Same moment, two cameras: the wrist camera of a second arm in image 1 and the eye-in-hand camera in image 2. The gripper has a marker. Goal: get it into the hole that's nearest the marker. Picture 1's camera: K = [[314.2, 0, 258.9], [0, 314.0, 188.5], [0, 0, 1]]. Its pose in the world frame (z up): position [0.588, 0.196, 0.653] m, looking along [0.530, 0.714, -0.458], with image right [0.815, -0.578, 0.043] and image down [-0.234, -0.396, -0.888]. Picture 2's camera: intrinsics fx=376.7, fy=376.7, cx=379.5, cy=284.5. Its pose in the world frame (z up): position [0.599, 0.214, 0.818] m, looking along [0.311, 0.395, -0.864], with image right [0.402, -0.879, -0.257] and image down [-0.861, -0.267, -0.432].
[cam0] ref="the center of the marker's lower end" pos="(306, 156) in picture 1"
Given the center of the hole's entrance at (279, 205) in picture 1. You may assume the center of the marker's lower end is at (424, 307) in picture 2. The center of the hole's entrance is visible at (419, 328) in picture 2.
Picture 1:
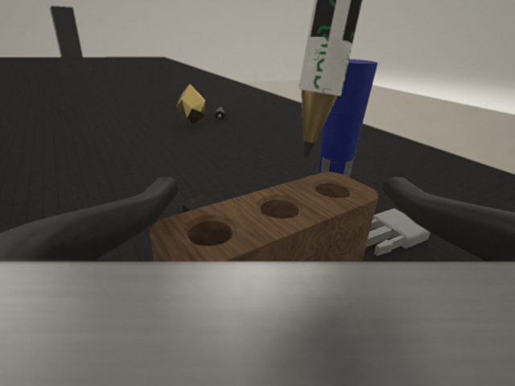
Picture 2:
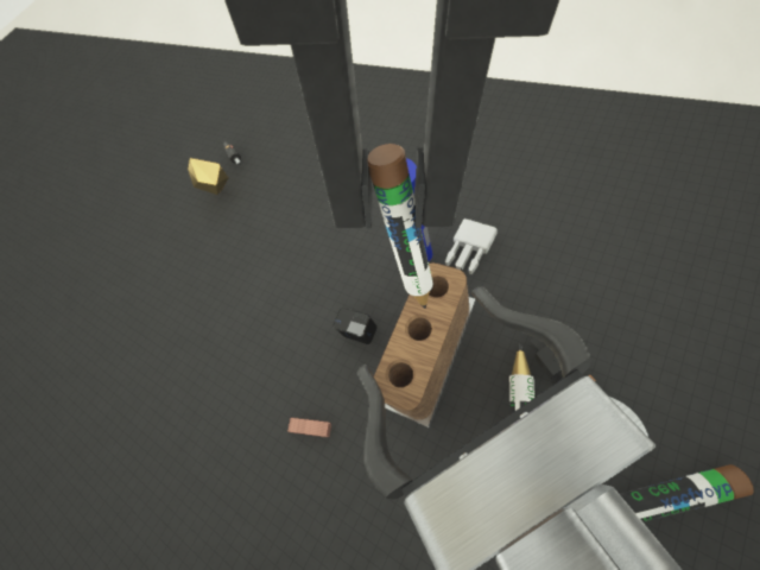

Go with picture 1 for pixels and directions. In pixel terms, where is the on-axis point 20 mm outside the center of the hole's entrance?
(283, 160)

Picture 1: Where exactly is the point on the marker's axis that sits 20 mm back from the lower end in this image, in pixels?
(317, 102)

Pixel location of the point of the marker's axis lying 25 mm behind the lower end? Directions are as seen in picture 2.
(418, 282)

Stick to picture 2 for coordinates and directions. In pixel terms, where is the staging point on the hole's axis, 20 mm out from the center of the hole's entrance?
(413, 317)

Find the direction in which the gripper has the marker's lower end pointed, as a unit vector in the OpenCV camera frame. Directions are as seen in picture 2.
[0.23, 0.59, 0.77]

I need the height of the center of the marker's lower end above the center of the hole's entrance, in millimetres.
22.0

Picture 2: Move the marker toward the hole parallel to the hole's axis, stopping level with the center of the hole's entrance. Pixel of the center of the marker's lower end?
(430, 320)

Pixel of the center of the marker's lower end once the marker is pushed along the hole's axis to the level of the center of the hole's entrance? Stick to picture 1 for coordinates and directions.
(300, 206)

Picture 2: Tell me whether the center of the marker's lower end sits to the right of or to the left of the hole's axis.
Right

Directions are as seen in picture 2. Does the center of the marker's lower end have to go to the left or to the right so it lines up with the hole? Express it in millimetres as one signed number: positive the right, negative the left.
-8.3

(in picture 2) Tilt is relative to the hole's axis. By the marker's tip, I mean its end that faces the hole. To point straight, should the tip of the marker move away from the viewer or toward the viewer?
away

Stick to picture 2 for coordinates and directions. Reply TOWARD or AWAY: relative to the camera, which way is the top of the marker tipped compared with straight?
AWAY

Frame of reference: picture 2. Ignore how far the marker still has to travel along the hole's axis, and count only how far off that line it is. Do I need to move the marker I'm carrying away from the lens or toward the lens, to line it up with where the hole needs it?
I need to move it toward the lens.

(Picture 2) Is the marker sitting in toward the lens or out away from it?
out

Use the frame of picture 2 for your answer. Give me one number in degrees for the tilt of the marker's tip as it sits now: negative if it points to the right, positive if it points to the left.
+5°

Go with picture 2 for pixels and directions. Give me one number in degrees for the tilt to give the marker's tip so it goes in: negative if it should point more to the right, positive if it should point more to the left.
-5°

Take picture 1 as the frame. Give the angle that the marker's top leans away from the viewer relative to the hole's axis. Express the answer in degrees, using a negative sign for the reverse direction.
+9

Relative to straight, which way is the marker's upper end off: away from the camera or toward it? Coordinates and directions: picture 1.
Its upper end is off away from the camera.
